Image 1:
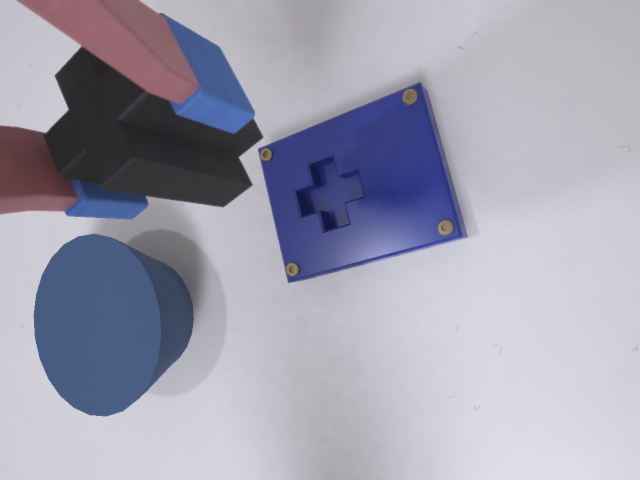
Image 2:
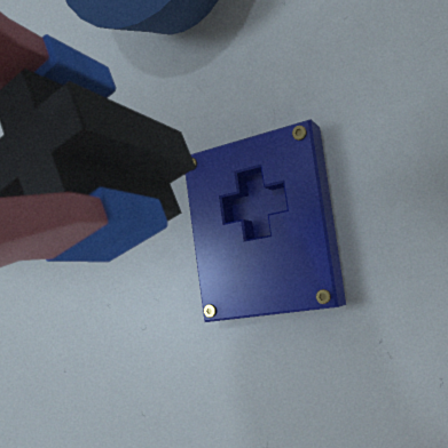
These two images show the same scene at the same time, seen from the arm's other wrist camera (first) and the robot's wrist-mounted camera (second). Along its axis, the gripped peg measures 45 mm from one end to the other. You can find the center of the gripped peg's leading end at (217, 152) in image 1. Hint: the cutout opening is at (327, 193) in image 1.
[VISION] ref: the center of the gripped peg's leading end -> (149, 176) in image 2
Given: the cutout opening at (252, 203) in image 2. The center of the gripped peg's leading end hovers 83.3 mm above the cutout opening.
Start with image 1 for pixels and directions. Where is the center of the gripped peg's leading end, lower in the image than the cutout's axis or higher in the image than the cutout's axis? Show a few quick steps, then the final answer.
Leading end at (217, 152), cutout at (327, 193)
Gap along the axis ≈ 83.3 mm
Pushed straight in, it lands at (329, 184)
Its miss has a component of 9.2 px toward the top of the picture
Scale that way ≈ 2.18 px/mm
Offset = 9.2 / 2.18 = 4.2 mm
Final answer: higher

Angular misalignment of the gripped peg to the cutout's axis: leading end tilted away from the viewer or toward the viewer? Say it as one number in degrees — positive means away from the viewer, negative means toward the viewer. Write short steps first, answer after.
Leading end at (217, 152)
30 mm back along its center line: (142, 129)
If it were straight, that would be at (142, 131)
The difference has a component of 0.0 px away from the viewer
At about 2.96 px/mm, that's 0.0 / 2.96 = 0.0 mm
Its tail end leans asin(0.0 / 30) = 0° that way
Final answer: 0

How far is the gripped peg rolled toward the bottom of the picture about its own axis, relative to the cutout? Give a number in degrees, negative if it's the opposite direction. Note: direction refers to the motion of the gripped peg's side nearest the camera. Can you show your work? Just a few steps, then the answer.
Across its leading end, its midline runs from (183, 180) to (254, 122)
Matched to the cutout, that would run from (179, 168) to (259, 135)
So it's rolled about 16° toward the top of the picture
Final answer: -16

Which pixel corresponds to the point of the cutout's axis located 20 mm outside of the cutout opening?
(308, 188)

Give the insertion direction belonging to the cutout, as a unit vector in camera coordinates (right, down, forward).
[0.43, 0.01, 0.90]

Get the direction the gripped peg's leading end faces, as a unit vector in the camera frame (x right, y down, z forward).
[0.43, 0.03, 0.90]

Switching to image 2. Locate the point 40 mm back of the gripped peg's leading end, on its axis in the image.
(44, 147)

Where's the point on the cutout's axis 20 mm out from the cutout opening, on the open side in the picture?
(232, 197)

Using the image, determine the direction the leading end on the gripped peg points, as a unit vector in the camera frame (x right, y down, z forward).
[0.41, -0.01, 0.91]

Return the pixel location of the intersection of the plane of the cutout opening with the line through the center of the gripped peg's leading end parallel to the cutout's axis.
(260, 205)

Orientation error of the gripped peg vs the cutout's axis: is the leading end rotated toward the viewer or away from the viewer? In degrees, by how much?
away, 1°
